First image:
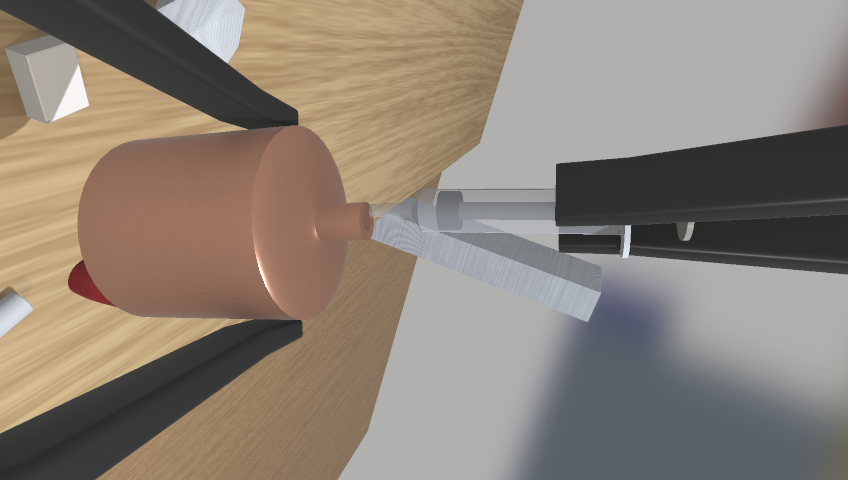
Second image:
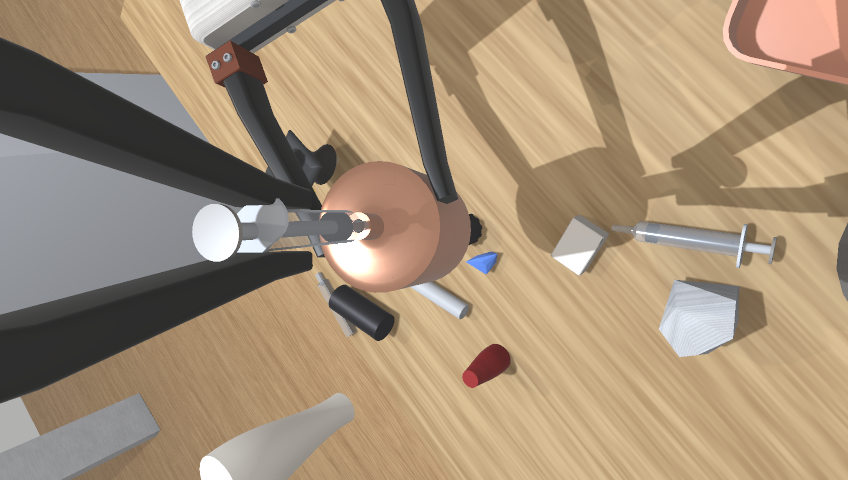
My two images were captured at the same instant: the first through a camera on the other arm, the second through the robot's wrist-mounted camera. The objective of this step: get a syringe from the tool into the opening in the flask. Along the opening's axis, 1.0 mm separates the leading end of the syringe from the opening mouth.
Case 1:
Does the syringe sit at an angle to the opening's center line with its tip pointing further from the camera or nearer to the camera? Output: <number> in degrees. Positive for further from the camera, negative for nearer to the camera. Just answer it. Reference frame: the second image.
-1
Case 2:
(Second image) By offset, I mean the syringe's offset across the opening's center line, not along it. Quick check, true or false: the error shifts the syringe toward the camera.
True
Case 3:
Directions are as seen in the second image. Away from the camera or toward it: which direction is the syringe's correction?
Away from the camera.
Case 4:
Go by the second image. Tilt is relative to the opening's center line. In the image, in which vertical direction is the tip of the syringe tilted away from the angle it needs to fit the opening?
Up
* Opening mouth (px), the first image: (366, 221)
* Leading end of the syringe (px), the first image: (371, 210)
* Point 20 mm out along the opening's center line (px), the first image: (429, 218)
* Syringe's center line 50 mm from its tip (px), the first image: (536, 211)
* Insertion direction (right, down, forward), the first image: [-0.96, 0.02, 0.28]
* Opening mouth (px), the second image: (358, 225)
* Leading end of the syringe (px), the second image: (365, 225)
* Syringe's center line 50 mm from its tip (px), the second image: (298, 228)
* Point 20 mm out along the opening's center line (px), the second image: (336, 224)
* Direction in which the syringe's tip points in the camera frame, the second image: [0.34, -0.06, 0.94]
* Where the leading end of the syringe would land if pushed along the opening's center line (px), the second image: (366, 225)
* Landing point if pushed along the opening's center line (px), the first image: (368, 210)
